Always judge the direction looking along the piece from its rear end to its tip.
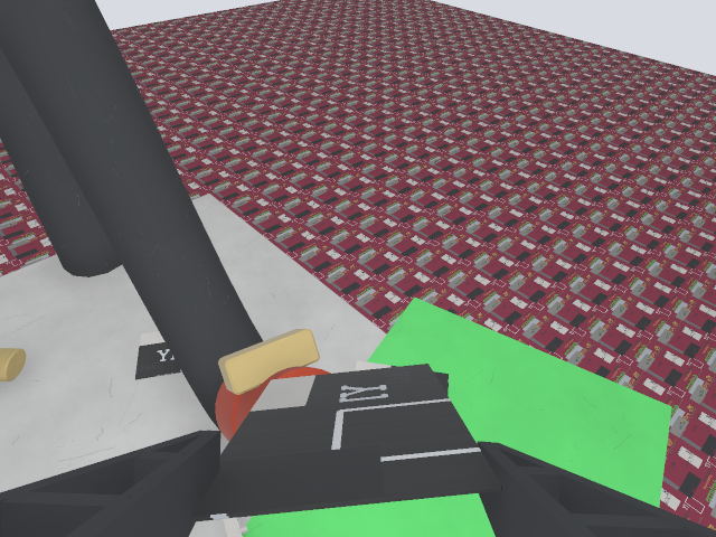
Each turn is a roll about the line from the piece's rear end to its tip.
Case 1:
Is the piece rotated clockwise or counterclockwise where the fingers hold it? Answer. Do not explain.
Counterclockwise
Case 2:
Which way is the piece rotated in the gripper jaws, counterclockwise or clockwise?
Counterclockwise
